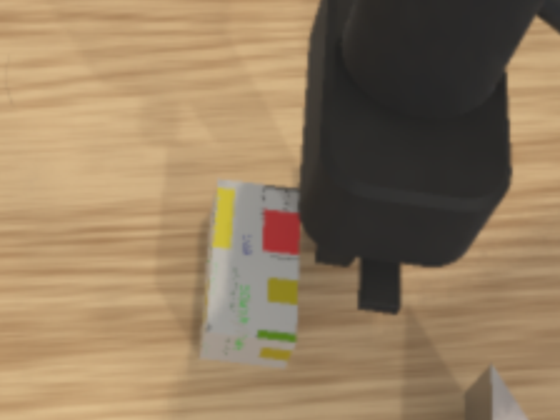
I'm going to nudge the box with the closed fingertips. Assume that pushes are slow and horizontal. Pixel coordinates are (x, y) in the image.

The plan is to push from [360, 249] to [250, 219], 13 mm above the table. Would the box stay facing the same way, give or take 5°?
No

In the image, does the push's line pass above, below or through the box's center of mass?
Above it

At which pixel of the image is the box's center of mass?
[250, 272]
